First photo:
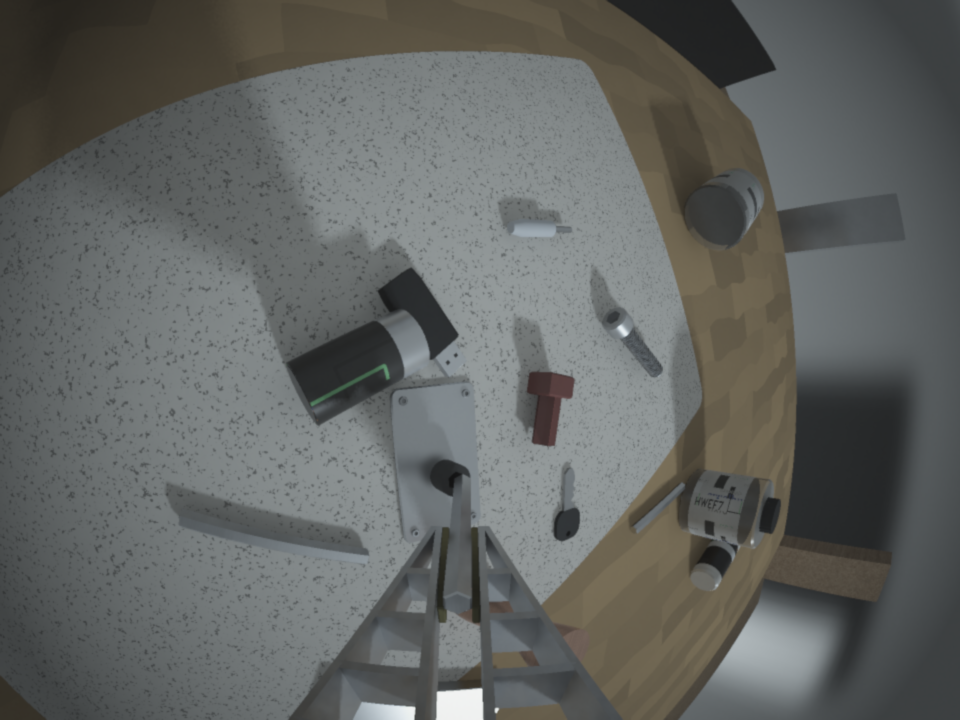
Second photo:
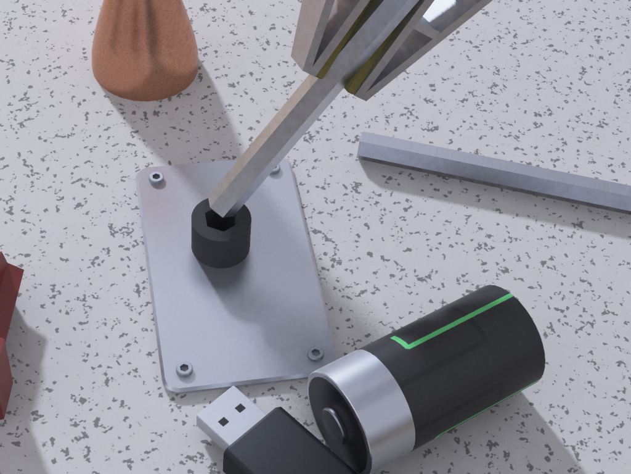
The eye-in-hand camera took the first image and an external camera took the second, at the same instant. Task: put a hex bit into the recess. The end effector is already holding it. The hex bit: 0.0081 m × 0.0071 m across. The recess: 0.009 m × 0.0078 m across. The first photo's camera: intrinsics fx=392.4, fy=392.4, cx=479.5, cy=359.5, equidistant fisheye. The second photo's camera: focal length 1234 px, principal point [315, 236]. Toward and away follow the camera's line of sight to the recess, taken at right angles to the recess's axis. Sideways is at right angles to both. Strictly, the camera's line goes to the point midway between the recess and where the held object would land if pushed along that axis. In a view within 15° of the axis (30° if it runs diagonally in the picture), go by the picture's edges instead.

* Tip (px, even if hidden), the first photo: [462, 482]
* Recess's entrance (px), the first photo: [456, 480]
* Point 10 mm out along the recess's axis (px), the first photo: [468, 486]
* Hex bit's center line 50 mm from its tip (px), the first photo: [460, 541]
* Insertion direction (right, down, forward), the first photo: [-0.56, 0.00, 0.83]
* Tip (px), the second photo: [219, 207]
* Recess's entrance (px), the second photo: [221, 218]
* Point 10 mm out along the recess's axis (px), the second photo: [222, 191]
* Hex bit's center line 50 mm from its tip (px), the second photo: [338, 66]
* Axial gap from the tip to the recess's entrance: 4.6 mm
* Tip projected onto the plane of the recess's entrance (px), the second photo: [219, 219]
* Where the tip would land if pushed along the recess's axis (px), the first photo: [457, 479]
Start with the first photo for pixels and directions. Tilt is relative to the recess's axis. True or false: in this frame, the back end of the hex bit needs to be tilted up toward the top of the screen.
True
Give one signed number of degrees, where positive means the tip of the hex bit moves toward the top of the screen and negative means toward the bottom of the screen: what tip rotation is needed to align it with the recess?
-21.1
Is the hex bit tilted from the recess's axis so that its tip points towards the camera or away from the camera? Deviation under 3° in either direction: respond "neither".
Away
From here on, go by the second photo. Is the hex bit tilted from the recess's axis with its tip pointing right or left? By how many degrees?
Left, 32.1°
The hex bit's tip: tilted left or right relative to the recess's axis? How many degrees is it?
Left, 32.1°
